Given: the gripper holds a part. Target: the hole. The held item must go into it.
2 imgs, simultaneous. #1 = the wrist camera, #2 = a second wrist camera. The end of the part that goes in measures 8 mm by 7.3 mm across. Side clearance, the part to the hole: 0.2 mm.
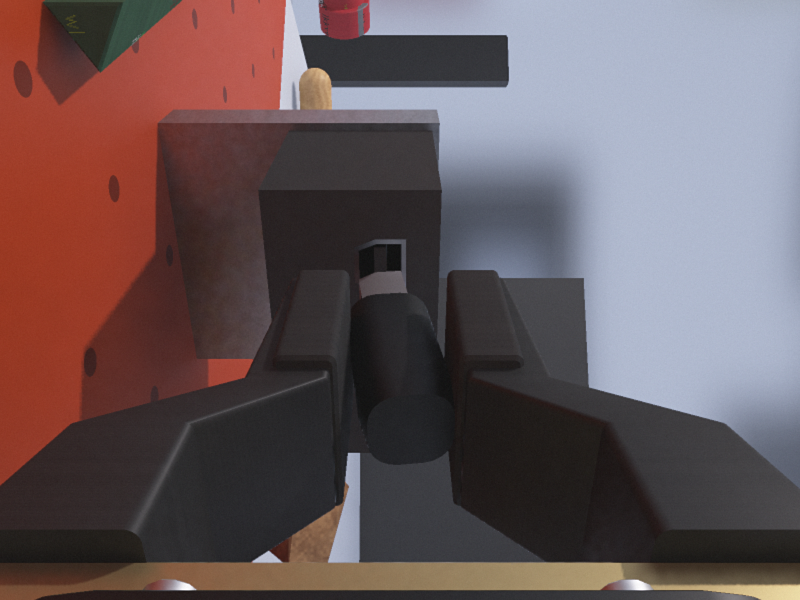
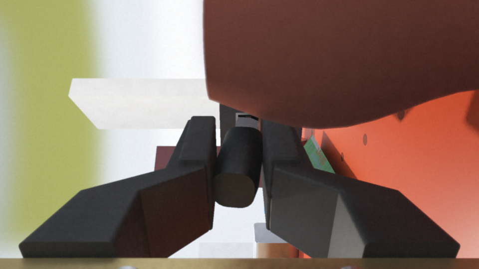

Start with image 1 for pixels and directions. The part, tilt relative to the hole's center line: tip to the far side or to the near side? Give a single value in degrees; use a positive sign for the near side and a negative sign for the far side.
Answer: -1
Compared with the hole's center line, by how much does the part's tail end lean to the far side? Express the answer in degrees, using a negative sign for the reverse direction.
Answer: -1
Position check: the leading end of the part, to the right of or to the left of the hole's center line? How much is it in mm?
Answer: Right, 0.2 mm
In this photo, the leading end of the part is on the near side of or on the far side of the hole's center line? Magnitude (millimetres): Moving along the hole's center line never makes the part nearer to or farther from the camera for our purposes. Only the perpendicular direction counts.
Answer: Far side, 2.0 mm
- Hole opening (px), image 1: [380, 265]
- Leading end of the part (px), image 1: [380, 292]
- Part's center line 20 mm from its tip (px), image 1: [393, 353]
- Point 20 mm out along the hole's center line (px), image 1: [377, 320]
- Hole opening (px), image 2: [248, 124]
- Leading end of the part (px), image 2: [248, 127]
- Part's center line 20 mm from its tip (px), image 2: [241, 155]
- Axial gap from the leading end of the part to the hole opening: 6.6 mm
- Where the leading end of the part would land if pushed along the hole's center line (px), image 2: [247, 120]
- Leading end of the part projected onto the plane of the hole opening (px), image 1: [380, 275]
